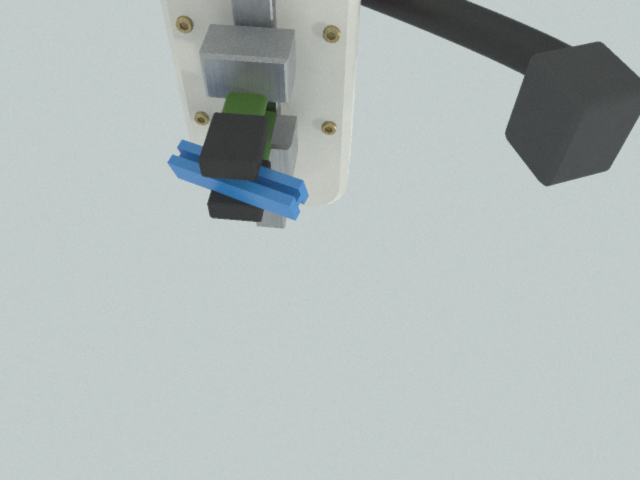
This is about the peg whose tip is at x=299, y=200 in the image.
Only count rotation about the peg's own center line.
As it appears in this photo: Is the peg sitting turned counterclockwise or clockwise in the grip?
Counterclockwise
